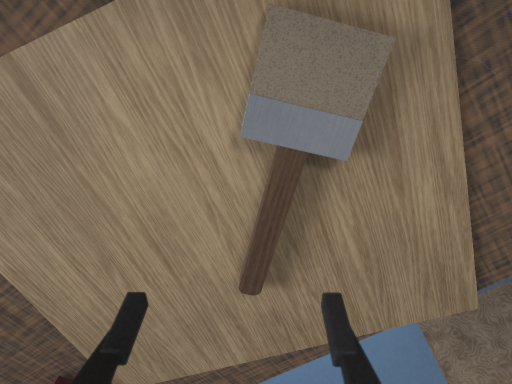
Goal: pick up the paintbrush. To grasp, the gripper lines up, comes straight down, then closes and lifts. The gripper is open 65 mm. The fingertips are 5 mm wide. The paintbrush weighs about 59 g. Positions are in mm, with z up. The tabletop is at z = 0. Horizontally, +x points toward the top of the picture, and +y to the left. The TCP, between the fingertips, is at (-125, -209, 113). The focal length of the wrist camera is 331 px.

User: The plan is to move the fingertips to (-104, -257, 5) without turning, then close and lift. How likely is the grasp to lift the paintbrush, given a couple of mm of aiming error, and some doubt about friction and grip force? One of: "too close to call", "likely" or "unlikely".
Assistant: unlikely

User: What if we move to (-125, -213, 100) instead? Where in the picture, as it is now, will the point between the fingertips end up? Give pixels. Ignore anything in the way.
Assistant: (246, 275)

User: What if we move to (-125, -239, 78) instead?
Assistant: (303, 241)
